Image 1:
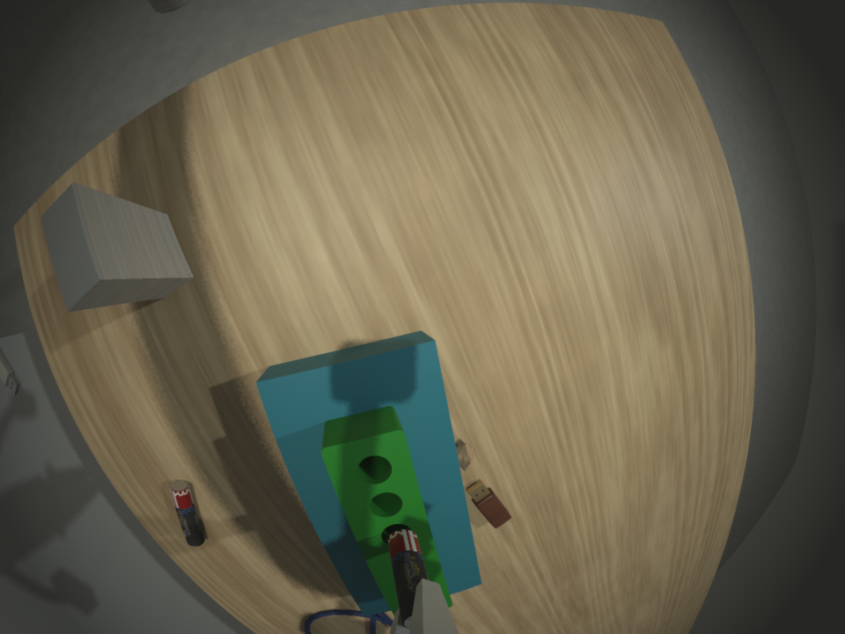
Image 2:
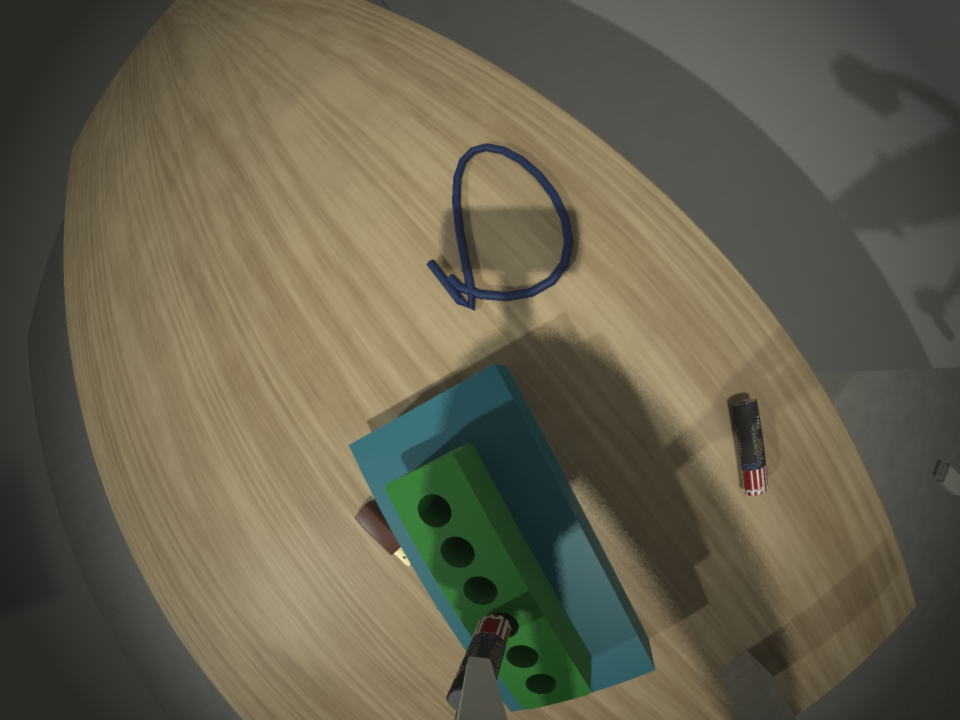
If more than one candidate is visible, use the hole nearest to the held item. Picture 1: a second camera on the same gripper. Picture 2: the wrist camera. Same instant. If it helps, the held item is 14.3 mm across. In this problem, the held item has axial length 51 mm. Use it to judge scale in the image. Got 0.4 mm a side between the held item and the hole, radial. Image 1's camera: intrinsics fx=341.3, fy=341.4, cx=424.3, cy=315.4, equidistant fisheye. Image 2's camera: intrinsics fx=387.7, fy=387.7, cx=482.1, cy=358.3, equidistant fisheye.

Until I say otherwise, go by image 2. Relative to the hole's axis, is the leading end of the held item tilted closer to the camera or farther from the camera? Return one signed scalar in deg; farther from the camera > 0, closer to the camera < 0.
2
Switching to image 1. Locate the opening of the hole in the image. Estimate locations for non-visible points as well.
(396, 534)
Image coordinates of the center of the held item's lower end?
(402, 539)
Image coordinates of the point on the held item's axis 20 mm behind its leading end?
(408, 568)
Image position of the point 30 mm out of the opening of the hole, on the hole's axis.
(408, 578)
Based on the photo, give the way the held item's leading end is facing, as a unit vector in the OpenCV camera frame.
[-0.19, -0.13, 0.97]
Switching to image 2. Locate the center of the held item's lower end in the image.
(494, 626)
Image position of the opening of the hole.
(501, 625)
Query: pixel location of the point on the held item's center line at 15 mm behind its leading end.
(488, 646)
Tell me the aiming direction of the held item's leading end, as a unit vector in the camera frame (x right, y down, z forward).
[0.21, 0.08, 0.98]
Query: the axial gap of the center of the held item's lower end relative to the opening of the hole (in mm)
2.3
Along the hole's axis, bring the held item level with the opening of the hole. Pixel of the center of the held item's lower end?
(495, 623)
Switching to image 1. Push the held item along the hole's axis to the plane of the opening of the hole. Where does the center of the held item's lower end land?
(401, 536)
